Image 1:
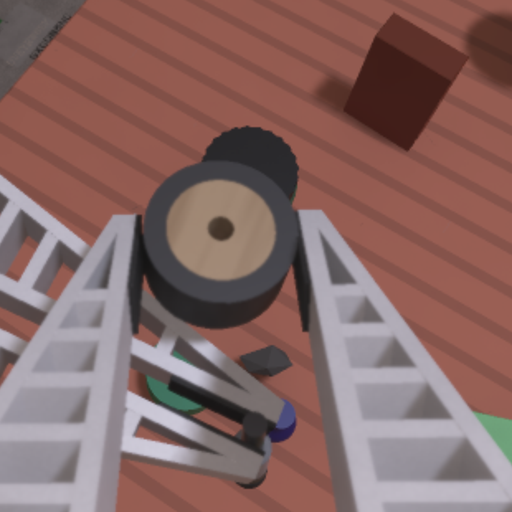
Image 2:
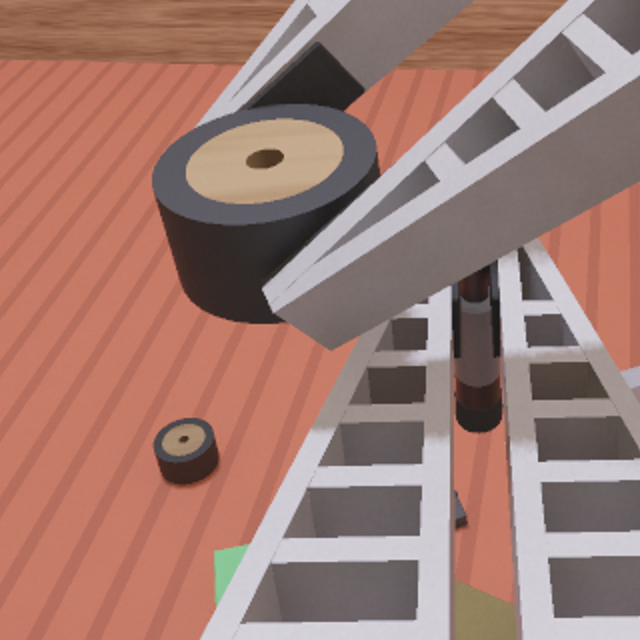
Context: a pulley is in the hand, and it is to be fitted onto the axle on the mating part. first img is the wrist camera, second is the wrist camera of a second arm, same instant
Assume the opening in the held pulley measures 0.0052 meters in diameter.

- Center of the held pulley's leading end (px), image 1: (214, 261)
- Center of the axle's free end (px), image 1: (255, 424)
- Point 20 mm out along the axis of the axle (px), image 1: (258, 401)
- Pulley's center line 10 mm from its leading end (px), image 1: (218, 242)
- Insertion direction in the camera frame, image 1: [0.07, 0.46, 0.88]
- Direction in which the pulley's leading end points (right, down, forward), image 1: [-0.03, 0.46, 0.89]
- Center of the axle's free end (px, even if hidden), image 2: (472, 187)
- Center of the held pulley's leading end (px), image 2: (286, 258)
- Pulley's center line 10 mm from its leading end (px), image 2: (274, 201)
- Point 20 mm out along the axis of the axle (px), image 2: (468, 83)
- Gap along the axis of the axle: 4.3 mm
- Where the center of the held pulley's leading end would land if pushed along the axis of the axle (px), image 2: (290, 279)
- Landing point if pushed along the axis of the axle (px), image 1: (214, 268)

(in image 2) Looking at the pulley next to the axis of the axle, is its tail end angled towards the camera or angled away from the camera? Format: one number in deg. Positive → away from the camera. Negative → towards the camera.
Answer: 5.0

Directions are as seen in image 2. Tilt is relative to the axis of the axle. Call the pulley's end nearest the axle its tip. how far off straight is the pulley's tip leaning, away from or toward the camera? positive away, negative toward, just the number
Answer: -5.0°

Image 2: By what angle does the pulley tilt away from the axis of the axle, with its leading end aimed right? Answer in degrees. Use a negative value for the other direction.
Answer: 1.6

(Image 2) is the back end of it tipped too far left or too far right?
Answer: left

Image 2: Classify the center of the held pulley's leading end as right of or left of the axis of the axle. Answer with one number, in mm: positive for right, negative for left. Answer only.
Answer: -29.5

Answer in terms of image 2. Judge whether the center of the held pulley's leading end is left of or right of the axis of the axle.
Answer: Left

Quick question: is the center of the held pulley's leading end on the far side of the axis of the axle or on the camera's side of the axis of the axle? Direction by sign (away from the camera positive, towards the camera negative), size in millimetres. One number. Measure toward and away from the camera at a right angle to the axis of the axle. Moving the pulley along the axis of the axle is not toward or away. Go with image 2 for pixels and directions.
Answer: -17.2

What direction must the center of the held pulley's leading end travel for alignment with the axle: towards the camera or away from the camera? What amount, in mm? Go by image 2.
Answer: 17.2 mm away
